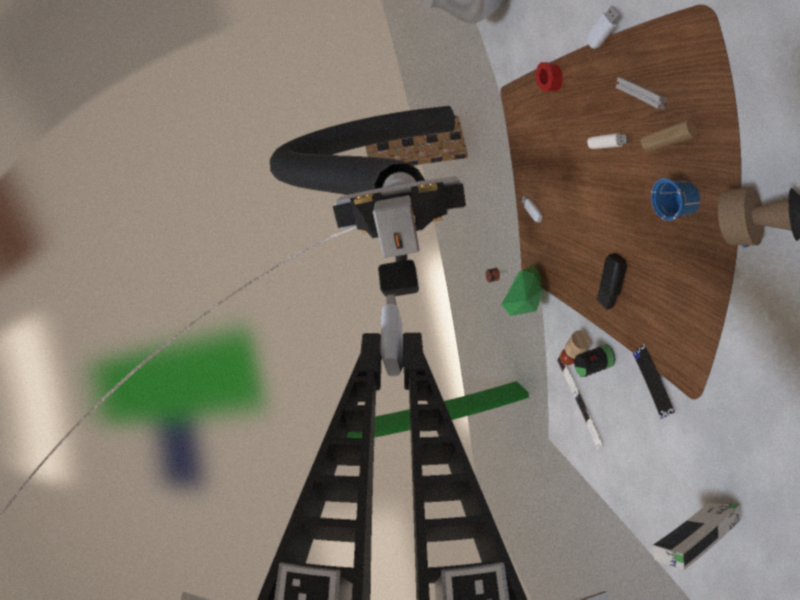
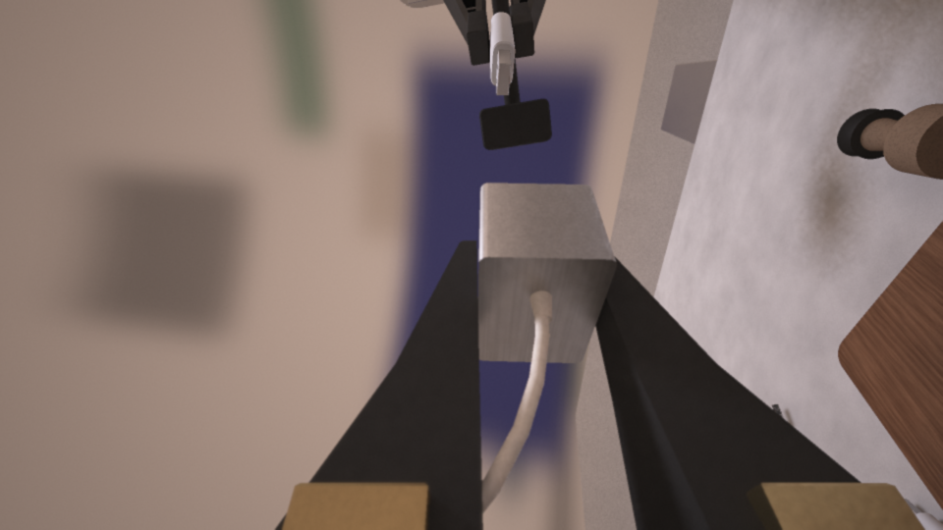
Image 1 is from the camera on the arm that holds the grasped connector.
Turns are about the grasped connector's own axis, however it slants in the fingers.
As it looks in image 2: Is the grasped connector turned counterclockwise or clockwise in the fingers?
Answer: clockwise

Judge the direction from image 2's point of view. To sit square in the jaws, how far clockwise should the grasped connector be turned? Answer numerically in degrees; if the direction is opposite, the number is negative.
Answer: -11

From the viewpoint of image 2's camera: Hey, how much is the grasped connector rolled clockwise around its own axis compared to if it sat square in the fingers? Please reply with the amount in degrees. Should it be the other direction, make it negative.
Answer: +11

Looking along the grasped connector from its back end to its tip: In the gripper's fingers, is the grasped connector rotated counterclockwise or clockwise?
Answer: counterclockwise
